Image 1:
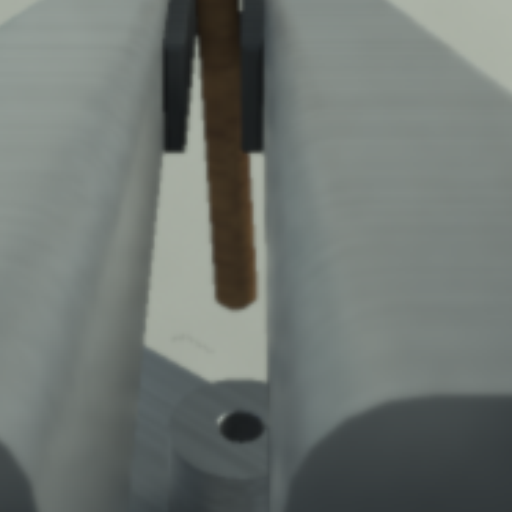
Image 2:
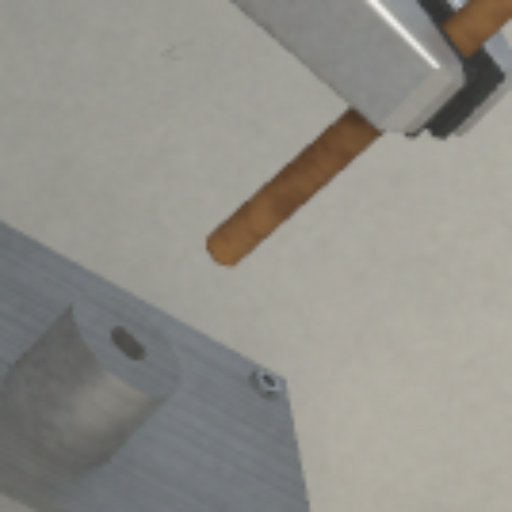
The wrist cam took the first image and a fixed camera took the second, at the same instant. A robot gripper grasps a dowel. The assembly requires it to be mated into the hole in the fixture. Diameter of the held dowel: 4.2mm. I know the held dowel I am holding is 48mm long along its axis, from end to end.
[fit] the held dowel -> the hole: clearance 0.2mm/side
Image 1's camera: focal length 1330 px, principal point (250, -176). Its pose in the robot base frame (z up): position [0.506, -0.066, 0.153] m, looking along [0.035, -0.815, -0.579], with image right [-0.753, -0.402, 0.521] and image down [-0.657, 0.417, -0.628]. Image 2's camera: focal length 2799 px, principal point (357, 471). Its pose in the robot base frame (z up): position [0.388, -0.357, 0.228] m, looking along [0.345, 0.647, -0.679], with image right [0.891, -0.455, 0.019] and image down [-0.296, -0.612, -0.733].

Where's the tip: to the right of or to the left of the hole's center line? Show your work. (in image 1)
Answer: Tip at (236, 302), hole at (241, 426)
Gap along the axis ≈ 14.1 mm
Pushed straight in, it lands at (233, 426)
Its miss has a component of 7.3 px to the left
Scale that way ≈ 10.07 px/mm
Offset = 7.3 / 10.07 = 0.7 mm
=> left
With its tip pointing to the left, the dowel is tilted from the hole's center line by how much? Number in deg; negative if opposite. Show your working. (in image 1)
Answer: Tip at (236, 302)
30 mm back along its center line: (218, 11)
If it were straight, that would be at (244, 15)
The difference has a component of 25.8 px to the left
At about 10.95 px/mm, that's 25.8 / 10.95 = 2.4 mm
Its tail end leans asin(2.4 / 30) = 5° that way, so its tip points to the right
=> -5
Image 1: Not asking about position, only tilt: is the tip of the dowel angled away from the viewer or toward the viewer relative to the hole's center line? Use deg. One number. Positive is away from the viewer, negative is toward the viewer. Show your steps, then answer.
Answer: Tip at (236, 302)
30 mm back along its center line: (218, 11)
If it were straight, that would be at (244, 15)
The difference has a component of 4.3 px away from the viewer
At about 4.25 px/mm, that's 4.3 / 4.25 = 1.0 mm
Its tail end leans asin(1.0 / 30) = 2° that way, so its tip points toward the viewer
=> -2
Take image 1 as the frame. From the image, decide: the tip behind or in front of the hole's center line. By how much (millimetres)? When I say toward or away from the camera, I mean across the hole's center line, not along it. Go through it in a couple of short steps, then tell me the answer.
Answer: Image 1: tip at (236, 302), hole at (241, 426)
Image 2: tip at (216, 255), hole at (128, 343)
Let g be the gap along the axis, d the offset away from image 1's camera, and s the offset to the right in image 1
s ≈ -0.7 mm
In image 1 it looks 10.9 mm out along the axis: 0.78 g + 0.63 d = 10.9
In image 2 it looks 0.2 mm across the axis (right is positive): 0.93 d - 0.37 s = 0.2
Solving: g = 14.0 mm, d = -0.1 mm
=> 0.1 mm in front
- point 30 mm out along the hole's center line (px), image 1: (248, 154)
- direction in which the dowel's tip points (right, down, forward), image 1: [0.05, 0.97, 0.22]
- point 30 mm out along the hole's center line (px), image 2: (313, 154)
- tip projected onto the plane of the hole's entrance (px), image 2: (131, 342)
